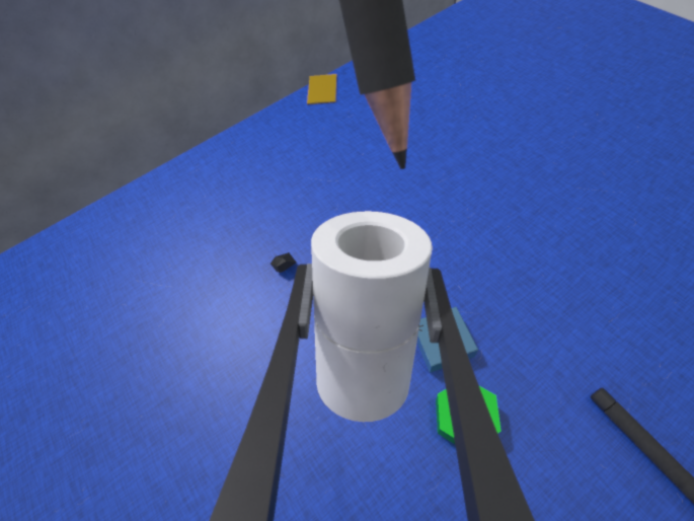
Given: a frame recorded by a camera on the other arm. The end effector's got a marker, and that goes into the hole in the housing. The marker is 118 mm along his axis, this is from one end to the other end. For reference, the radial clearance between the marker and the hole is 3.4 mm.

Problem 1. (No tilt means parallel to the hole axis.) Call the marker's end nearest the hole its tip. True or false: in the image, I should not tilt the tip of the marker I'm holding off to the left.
False
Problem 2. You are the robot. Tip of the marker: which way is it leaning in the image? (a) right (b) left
a
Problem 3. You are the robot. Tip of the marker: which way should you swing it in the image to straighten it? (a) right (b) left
b
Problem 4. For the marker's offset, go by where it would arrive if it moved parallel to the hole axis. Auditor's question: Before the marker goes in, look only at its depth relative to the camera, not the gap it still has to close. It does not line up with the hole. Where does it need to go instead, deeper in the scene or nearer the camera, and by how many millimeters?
Deeper in the scene, 10 mm
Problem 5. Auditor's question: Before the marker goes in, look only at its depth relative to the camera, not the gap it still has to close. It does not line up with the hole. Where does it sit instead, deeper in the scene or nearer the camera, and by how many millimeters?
Nearer the camera, 10 mm
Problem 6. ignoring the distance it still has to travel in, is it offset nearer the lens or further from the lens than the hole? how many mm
nearer the lens, 10 mm
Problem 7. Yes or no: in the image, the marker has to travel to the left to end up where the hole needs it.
Yes
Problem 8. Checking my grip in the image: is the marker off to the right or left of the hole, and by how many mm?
Right, 6 mm
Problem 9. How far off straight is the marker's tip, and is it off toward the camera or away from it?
8.3°, toward the camera
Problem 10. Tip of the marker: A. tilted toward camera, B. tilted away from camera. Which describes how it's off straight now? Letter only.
A
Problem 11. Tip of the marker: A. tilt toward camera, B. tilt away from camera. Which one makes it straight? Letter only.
B
